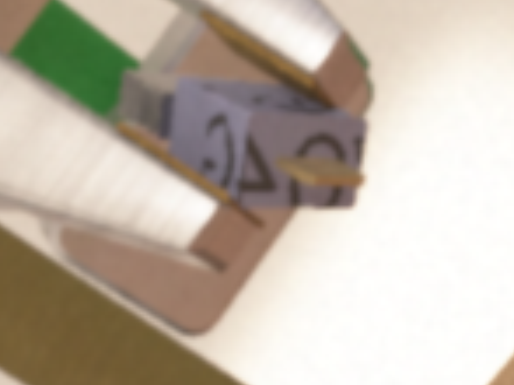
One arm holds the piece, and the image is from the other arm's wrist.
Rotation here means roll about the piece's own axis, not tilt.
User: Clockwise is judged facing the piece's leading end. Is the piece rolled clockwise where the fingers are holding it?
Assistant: no
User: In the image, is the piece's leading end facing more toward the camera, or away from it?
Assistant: toward
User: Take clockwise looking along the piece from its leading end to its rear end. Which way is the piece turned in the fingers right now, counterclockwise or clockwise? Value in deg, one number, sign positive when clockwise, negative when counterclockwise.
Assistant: -31
